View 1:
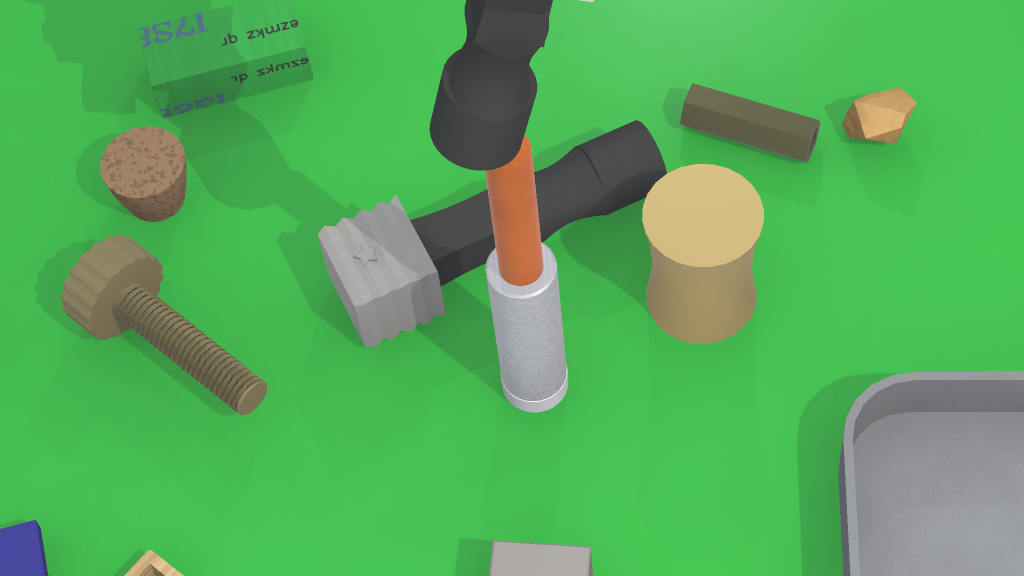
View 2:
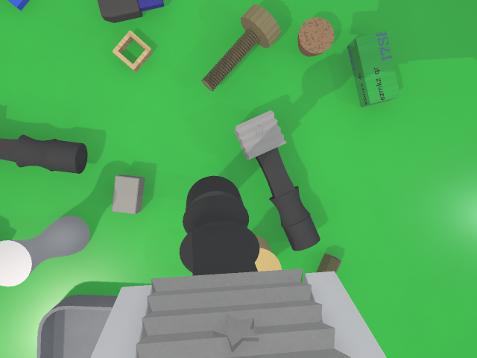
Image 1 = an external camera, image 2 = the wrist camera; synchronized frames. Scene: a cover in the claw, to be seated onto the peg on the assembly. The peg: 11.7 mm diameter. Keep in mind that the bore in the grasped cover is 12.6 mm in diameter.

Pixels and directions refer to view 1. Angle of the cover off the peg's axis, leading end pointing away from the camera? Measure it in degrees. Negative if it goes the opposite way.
-3

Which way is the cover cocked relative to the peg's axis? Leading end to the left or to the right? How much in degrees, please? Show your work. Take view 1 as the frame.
Leading end at x=475, y=133
30 mm back along its center line: x=497, y=51
If it were straight, that would be at x=465, y=57
The difference has a component of 33.3 px to the right
At about 4.5 px/mm, that's 33.3 / 4.5 = 7.4 mm
Its back end leans asin(7.4 / 30) = 14° that way, so its leading end points to the left
=> 14° left
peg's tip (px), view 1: x=506, y=149
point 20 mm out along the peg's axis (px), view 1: x=500, y=100
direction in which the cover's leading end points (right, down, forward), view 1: [-0.18, 0.55, 0.81]
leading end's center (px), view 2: x=213, y=201
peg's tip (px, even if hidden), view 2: x=214, y=215
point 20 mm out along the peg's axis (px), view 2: x=213, y=223
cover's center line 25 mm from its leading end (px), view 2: x=217, y=227
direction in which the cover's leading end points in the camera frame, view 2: [-0.10, -0.29, 0.95]
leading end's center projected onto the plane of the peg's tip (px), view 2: x=214, y=199
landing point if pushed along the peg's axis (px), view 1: x=478, y=150
